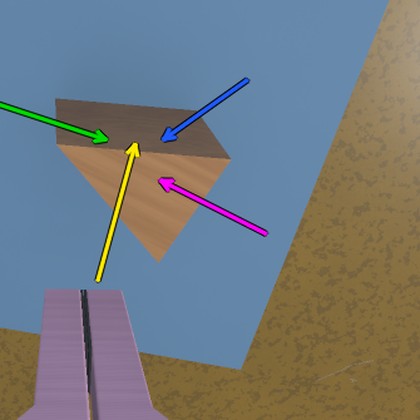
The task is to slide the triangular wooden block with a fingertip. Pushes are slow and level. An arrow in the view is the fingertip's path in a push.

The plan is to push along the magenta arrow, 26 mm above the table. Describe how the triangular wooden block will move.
It slides along with almost no turn.
